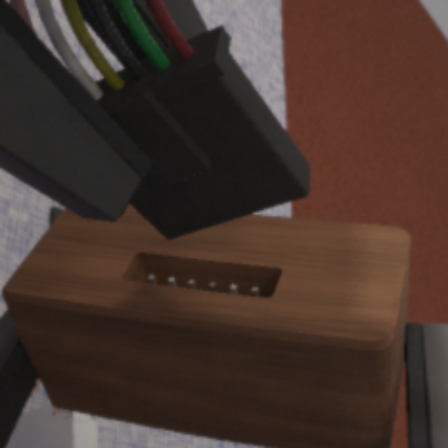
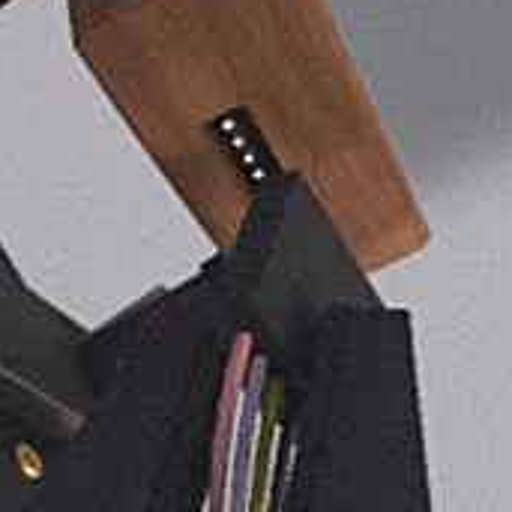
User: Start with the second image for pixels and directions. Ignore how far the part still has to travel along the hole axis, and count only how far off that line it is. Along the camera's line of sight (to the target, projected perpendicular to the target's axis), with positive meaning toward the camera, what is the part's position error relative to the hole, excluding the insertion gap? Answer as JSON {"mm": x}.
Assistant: {"mm": -4.5}
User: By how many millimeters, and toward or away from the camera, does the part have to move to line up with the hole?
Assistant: 4.5 mm toward the camera.
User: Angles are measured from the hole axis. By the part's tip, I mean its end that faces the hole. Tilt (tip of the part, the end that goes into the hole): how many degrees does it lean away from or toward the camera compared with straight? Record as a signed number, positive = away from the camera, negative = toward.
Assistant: 18°
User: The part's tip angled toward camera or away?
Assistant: away
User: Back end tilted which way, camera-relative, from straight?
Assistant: Toward the camera.
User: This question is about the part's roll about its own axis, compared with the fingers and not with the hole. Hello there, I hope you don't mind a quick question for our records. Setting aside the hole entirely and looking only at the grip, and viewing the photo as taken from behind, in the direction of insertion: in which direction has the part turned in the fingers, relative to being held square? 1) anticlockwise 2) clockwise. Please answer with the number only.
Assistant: 1
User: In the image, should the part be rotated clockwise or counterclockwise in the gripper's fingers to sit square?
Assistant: clockwise
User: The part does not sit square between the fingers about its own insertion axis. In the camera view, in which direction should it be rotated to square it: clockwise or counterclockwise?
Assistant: Clockwise
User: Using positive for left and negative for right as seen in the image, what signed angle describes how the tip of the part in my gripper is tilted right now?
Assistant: -22°
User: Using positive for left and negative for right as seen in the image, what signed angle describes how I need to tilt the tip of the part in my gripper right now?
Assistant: 22°
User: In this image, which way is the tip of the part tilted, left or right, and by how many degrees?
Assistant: Right, 22 degrees
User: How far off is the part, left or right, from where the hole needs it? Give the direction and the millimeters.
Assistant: 4.4 mm right
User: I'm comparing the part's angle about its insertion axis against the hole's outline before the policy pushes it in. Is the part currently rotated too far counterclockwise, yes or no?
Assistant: Yes.
